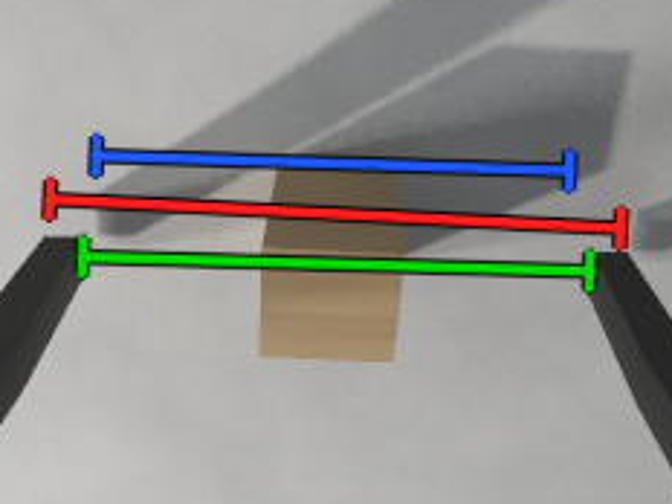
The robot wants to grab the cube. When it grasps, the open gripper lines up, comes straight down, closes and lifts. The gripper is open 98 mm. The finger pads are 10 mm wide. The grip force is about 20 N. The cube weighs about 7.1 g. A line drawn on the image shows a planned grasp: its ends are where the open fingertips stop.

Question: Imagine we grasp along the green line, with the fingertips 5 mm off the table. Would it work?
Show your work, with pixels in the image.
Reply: Open fingertips: (82, 256) and (589, 271)
Way in: clear.
The fingers overlap it by 17 mm from their tips.
Width at the pads: 22 mm
Once gripped, the pads press on it head-on.
Weight: about 7.1 g
Center of mass: (332, 256), 9 mm horizontally from the middle of where it's gripped
The pads can hold that.
Answer: Yes
